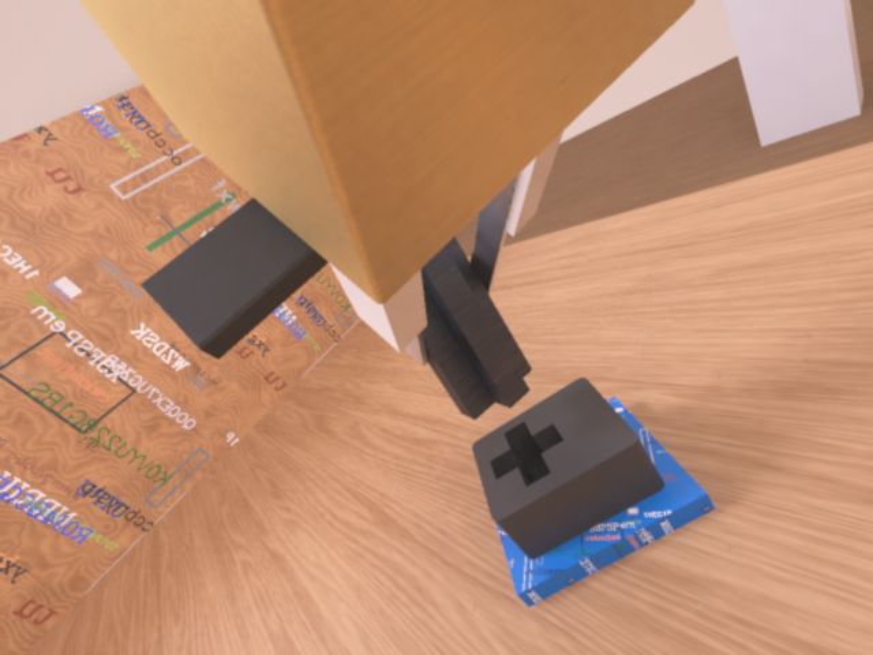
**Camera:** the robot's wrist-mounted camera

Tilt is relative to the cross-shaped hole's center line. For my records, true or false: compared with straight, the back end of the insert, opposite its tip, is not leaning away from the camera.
False
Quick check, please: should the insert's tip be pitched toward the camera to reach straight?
No
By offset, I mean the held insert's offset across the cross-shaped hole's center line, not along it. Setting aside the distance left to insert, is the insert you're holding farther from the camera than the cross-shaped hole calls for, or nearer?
Farther
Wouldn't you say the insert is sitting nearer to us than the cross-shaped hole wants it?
No
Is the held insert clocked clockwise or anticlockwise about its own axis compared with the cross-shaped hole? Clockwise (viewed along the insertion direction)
anticlockwise
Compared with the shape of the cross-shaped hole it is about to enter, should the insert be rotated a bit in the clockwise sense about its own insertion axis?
Yes
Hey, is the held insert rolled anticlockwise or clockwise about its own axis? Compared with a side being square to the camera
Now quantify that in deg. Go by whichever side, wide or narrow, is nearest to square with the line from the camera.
anticlockwise, 21.1°
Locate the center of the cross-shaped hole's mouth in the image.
(525, 451)
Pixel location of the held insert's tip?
(497, 393)
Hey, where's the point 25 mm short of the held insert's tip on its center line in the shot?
(472, 352)
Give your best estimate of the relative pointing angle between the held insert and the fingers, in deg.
58.9°
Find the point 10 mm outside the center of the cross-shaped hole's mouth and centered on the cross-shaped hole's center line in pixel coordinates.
(515, 439)
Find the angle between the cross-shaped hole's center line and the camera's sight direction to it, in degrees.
46.2°
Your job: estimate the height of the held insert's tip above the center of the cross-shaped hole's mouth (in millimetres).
34.8 mm
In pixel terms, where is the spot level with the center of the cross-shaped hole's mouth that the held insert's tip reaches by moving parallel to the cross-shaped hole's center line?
(530, 437)
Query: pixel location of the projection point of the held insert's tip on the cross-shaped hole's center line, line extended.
(491, 407)
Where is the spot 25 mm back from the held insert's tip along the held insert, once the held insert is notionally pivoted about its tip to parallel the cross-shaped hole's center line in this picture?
(471, 357)
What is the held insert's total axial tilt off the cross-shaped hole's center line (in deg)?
10.3°
